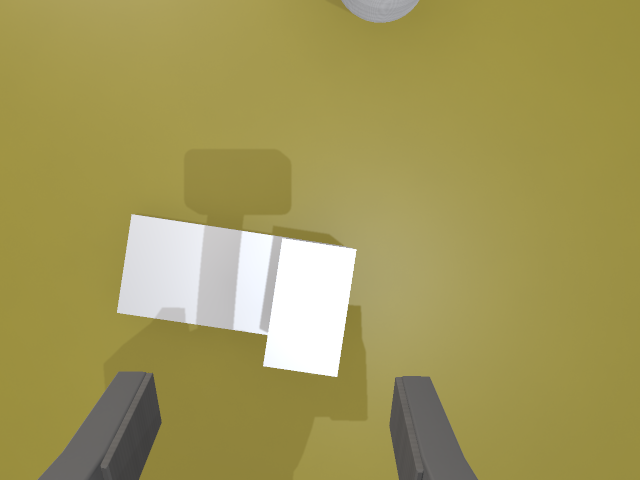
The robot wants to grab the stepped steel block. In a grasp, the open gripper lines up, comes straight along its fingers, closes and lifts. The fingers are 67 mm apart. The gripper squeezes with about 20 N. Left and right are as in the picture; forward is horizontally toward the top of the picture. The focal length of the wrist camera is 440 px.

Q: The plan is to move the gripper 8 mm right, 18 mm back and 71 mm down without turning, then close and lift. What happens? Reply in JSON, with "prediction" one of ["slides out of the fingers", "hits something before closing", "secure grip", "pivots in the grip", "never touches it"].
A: {"prediction": "never touches it"}

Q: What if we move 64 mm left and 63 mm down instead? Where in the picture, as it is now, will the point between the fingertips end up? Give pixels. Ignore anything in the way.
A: (137, 346)

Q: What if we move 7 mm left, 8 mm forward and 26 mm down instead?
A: (261, 349)
